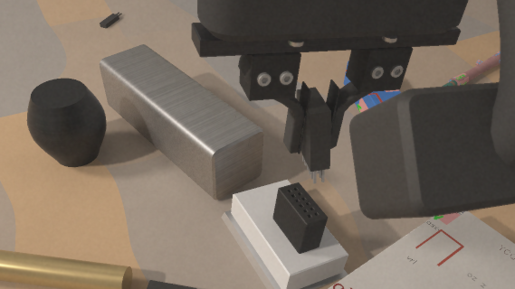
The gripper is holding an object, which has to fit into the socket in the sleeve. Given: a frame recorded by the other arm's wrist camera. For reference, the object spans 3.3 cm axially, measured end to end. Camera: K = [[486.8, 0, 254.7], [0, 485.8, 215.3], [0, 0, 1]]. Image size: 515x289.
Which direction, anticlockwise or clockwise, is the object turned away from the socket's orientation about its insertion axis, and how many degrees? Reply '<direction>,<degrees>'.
clockwise,18
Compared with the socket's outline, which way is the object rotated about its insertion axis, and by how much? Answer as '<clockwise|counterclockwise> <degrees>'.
clockwise 18
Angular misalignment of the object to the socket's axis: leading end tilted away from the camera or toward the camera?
toward
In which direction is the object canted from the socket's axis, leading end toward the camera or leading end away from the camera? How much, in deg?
toward, 4 degrees
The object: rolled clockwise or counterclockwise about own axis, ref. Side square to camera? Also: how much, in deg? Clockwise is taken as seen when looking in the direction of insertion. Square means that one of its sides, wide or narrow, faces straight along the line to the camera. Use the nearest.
counterclockwise, 15 degrees
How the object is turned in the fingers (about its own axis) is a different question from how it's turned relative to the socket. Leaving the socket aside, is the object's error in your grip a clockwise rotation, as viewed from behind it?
Yes
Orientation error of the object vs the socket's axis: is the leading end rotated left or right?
right
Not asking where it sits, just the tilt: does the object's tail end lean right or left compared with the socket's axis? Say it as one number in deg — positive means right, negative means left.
-12
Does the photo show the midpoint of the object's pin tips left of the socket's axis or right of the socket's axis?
right
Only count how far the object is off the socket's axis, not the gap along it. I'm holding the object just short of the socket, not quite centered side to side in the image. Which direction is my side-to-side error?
Rightward.
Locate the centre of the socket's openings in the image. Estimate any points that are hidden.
[302, 202]
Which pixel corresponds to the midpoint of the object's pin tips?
[313, 170]
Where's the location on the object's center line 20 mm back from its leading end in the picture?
[313, 129]
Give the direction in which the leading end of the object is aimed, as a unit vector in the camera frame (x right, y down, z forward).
[0.07, 0.78, 0.62]
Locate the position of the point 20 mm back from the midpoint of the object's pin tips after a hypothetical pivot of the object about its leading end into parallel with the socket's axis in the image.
[322, 132]
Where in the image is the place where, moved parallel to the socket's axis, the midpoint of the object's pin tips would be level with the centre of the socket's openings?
[305, 202]
